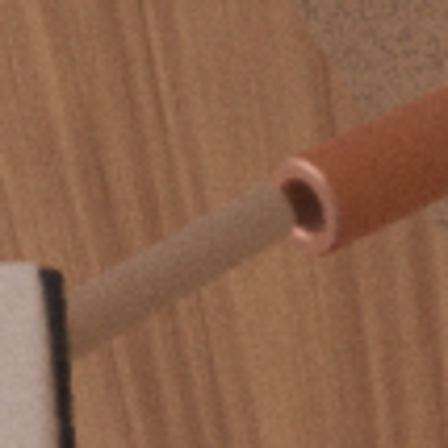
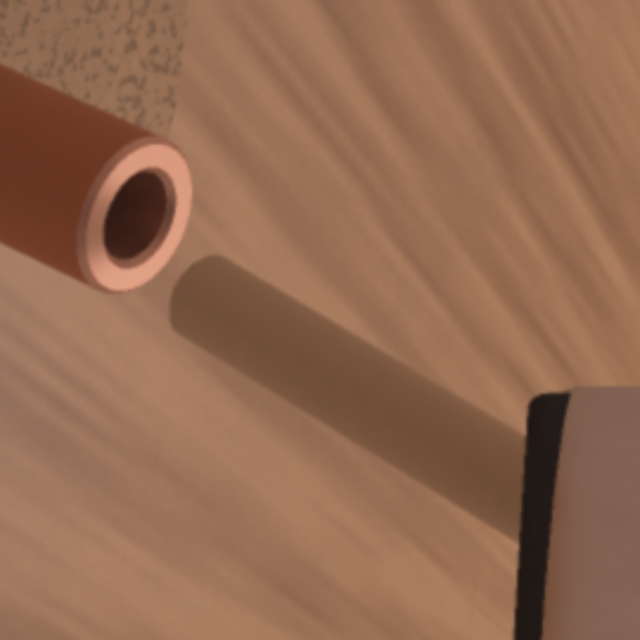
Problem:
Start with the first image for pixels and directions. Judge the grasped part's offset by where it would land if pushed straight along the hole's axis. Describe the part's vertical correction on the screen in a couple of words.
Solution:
Move it down

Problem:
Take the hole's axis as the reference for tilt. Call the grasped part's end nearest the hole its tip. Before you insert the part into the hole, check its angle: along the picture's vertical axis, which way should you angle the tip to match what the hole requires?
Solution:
Down

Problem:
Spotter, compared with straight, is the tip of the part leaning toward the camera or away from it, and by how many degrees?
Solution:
Away from the camera, 4°

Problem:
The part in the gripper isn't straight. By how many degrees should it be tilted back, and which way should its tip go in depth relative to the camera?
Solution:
4°, tip toward the camera

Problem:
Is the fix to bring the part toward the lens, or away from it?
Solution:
Away from the lens, 3.2 mm.

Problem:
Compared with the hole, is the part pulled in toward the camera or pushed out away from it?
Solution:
Pulled in
